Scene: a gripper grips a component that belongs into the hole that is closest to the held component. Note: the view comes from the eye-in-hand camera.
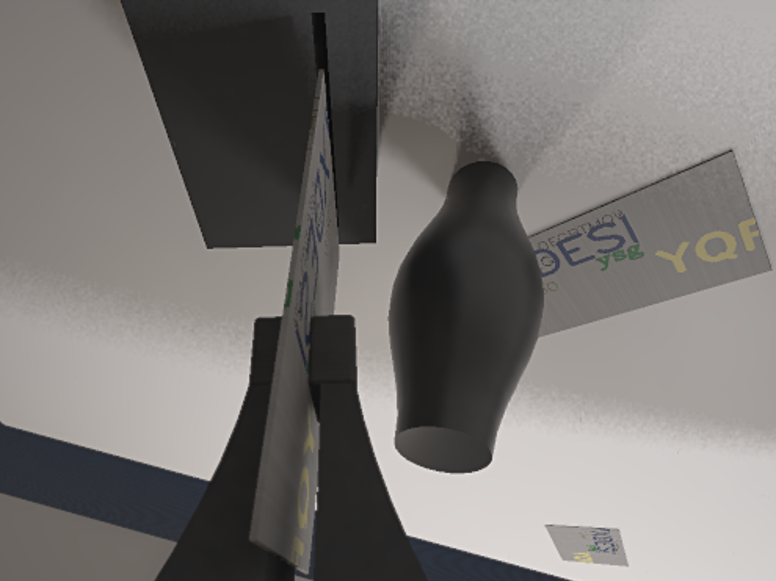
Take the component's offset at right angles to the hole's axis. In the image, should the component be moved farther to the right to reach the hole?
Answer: No
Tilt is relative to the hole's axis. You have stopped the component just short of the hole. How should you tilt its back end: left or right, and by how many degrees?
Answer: Right, 4°
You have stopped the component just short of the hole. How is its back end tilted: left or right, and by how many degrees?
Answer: Left, 4°
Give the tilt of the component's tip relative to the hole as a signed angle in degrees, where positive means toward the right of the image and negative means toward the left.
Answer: +4°
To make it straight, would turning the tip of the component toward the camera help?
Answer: No
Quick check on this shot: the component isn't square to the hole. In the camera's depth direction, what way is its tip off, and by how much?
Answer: Toward the camera, 9°
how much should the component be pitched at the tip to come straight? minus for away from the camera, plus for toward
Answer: -9°
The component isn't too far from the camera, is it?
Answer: Yes, it is.
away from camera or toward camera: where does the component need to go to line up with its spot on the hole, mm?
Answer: toward camera, 1.2 mm
